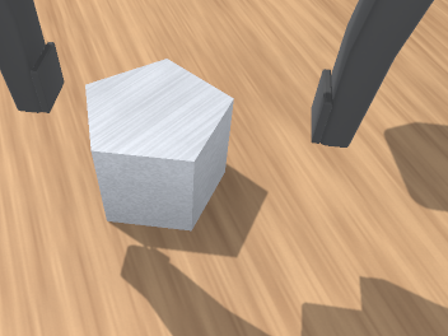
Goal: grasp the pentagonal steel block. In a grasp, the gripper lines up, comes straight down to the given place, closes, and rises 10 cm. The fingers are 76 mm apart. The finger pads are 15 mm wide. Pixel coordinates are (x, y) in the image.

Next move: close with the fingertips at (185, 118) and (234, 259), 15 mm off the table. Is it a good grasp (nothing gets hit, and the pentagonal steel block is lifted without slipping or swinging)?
No.
